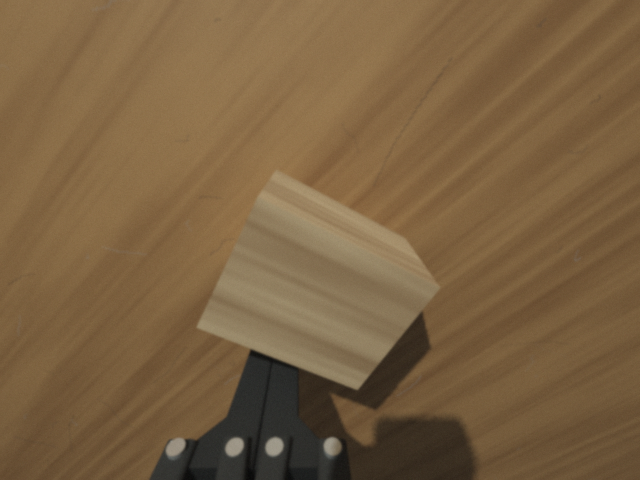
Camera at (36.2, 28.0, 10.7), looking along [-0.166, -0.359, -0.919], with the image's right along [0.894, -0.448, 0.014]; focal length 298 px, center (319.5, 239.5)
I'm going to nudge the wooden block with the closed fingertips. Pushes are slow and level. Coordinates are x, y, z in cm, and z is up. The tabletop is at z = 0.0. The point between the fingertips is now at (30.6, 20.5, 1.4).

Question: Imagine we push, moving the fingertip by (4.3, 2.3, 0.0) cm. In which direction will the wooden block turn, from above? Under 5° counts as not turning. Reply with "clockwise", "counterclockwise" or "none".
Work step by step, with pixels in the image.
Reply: The push goes from (276, 359) to (348, 272).
In the image, it goes mostly up.
The center of mass is at (315, 275). Projected to the push's height, it's at (315, 269).
The push's line passes right of the center of mass.
Pushing up, right of the center of mass, turns it counterclockwise.
Answer: counterclockwise
